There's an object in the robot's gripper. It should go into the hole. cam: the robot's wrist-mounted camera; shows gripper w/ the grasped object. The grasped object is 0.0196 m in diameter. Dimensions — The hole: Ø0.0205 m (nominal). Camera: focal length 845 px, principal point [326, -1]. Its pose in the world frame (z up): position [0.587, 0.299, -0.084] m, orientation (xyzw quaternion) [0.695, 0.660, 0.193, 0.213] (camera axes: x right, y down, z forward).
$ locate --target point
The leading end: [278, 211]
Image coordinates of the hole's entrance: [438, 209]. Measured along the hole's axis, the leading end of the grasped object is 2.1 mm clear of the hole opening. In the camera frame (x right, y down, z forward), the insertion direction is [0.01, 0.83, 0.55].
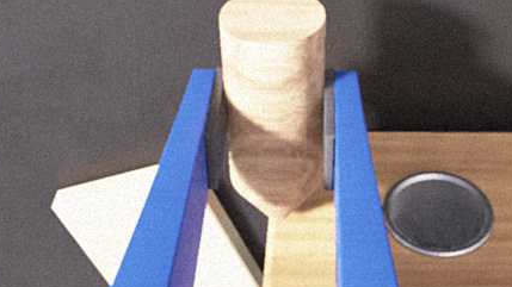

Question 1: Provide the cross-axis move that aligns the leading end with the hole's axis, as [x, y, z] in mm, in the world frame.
[1.7, 34.9, -2.6]

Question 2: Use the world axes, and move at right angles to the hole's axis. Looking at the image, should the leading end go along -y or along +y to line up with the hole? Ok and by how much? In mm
+y, 34.9 mm

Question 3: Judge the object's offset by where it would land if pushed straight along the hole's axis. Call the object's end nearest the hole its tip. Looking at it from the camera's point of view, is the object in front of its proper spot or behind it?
front

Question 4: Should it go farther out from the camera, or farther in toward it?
Farther out from the camera, 3.8 mm.
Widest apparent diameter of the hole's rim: 94 px
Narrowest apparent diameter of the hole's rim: 69 px
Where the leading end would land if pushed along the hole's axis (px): [279, 218]

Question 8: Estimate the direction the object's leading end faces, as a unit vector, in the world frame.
[1.00, -0.06, 0.03]
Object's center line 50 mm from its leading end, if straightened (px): [268, 23]

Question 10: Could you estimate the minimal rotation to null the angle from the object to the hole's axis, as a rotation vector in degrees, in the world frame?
[0, 2, 1]

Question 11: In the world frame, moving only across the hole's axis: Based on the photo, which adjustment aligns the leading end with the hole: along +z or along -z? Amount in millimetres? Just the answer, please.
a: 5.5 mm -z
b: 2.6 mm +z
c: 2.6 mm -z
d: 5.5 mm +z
c

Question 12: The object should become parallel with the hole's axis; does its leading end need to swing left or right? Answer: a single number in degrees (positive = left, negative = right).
-1

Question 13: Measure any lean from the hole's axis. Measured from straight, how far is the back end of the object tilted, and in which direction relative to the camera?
2°, away from the camera

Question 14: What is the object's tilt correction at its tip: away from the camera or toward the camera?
The tip needs 2° away from the camera.

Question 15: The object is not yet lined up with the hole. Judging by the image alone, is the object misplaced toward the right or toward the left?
Toward the left
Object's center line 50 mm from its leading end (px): [272, 18]
